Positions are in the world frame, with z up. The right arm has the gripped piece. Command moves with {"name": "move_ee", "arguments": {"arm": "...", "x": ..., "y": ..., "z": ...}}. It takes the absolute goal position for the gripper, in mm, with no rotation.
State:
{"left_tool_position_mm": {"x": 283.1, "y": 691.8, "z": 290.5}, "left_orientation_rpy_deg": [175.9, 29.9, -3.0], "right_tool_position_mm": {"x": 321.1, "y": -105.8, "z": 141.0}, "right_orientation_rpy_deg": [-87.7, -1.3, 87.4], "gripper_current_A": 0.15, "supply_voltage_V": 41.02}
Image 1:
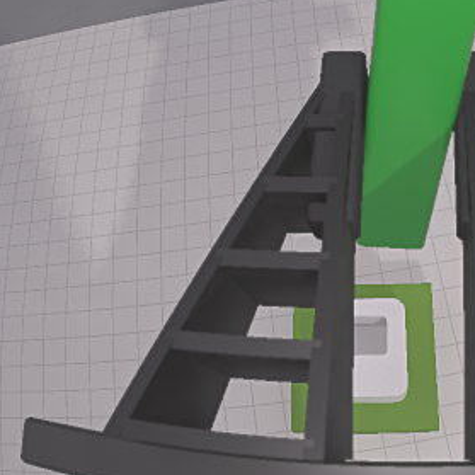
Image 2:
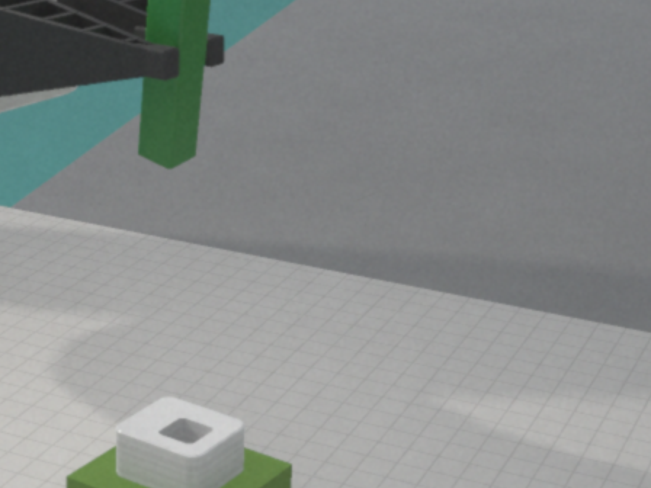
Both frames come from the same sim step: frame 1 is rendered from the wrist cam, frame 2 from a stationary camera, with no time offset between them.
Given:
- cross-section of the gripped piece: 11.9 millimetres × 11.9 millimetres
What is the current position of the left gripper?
{"x": 283.1, "y": 691.8, "z": 290.5}
